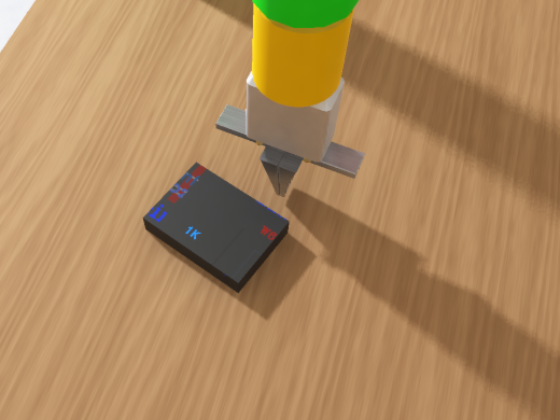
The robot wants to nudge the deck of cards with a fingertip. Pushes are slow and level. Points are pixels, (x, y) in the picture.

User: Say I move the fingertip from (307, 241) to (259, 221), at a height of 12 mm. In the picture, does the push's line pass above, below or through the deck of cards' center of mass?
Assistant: Above it

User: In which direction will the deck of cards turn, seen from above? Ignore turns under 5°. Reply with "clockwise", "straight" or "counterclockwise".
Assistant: counterclockwise
